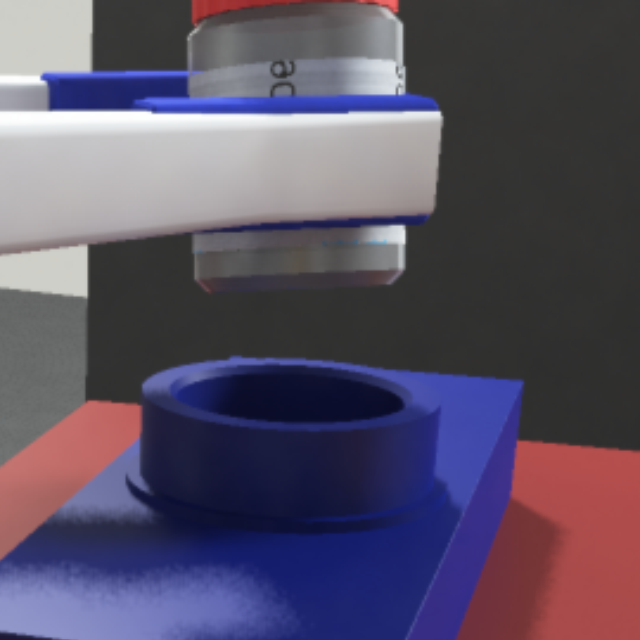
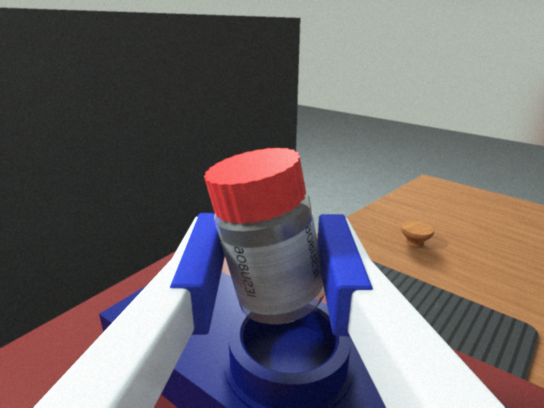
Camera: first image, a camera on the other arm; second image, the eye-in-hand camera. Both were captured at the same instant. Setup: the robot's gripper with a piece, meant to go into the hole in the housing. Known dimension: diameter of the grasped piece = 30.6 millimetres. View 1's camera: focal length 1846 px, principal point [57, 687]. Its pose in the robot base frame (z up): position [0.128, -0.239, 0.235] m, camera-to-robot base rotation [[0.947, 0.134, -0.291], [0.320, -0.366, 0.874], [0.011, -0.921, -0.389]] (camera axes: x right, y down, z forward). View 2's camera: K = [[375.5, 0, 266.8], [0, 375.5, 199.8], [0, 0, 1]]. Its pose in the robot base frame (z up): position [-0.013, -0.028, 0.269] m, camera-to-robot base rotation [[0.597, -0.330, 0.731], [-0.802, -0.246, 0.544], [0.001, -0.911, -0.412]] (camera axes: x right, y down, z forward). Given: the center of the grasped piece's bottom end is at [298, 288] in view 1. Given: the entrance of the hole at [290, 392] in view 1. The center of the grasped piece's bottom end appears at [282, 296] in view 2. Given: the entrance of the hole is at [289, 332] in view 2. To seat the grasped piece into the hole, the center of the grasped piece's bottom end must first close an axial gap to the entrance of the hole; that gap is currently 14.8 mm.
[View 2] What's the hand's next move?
Tilt the piece's upper end 12° to the right, pivoting on its leading end. Move the piece 2.6 mm to the right and 1.4 mm nearer to the camera. Then push it straight in.
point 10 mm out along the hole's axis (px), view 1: [294, 324]
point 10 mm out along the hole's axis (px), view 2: [289, 310]
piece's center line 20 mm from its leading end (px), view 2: [271, 248]
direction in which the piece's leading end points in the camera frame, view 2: [0.20, 0.90, 0.40]
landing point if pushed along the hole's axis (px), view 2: [282, 329]
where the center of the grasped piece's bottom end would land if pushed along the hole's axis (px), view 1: [292, 387]
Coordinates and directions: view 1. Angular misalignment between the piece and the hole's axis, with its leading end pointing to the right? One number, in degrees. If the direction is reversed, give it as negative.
5
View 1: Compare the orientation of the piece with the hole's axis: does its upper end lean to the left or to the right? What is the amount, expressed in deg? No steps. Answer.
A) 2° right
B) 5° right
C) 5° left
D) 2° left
C
